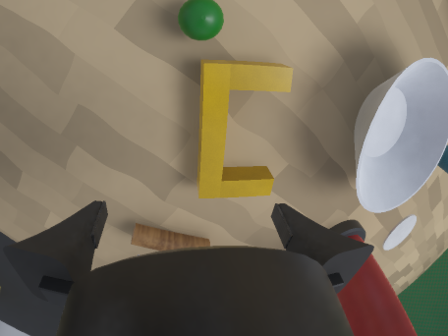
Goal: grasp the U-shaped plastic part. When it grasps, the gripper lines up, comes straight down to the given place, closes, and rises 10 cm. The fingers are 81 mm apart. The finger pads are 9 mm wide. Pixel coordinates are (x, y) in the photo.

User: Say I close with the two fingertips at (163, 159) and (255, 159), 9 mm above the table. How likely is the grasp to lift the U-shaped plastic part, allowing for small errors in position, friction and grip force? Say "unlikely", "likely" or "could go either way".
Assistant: likely
